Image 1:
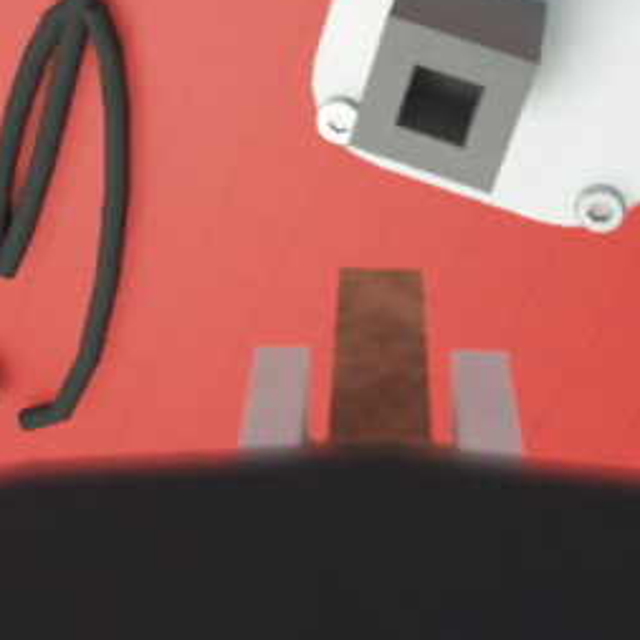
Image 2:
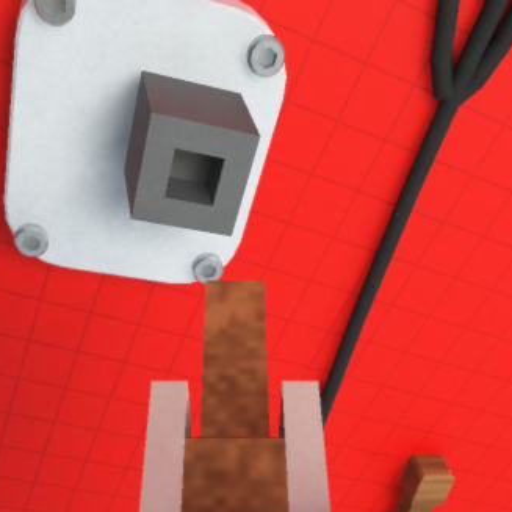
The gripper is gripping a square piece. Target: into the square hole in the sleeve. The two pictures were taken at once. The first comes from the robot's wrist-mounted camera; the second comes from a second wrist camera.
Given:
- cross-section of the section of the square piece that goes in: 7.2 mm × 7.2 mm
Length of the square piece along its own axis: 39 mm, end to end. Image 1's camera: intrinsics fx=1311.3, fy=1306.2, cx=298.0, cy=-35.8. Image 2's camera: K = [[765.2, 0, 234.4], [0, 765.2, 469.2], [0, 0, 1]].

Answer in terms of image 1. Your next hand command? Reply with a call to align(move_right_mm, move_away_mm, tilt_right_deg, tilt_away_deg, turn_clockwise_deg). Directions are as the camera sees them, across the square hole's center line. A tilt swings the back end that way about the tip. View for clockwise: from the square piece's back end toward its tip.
align(0.3, -0.8, -8, 8, 16)
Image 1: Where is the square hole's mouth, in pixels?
(439, 106)
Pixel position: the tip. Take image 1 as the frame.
(380, 303)
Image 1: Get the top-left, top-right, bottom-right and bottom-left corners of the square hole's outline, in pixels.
(415, 64), (485, 87), (463, 148), (395, 125)
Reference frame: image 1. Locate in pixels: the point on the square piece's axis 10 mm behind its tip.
(380, 366)
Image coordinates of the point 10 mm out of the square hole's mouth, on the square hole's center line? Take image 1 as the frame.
(427, 148)
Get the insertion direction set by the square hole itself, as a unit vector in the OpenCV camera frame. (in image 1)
[0.22, -0.35, 0.91]
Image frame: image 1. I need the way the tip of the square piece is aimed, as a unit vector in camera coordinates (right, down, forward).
[0.06, -0.25, 0.97]
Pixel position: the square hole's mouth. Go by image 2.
(194, 178)
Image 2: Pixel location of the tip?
(234, 301)
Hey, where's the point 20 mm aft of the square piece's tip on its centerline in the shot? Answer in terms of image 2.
(234, 417)
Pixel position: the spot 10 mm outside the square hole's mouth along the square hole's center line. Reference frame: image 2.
(202, 207)
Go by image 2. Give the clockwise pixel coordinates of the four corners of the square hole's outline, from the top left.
(175, 149), (224, 159), (212, 206), (164, 197)
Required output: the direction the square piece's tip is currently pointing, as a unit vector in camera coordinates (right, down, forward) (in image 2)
[0.00, -0.79, 0.62]
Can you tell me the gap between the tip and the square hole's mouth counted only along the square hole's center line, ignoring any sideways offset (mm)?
37
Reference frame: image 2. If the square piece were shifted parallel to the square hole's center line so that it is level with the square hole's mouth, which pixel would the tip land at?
(197, 173)
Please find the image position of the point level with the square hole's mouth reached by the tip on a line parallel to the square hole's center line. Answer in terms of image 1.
(435, 112)
